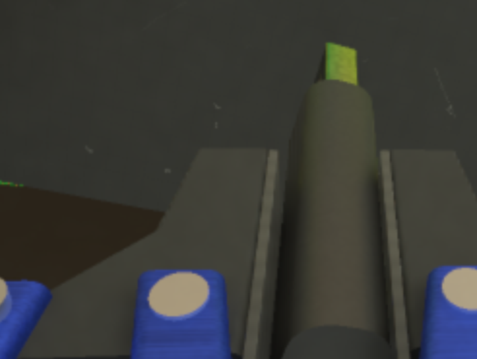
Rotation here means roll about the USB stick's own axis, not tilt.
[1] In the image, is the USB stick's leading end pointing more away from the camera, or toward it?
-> away
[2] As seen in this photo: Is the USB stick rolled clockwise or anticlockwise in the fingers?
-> clockwise
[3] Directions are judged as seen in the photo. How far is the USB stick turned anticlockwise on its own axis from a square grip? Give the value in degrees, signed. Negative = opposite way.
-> -15
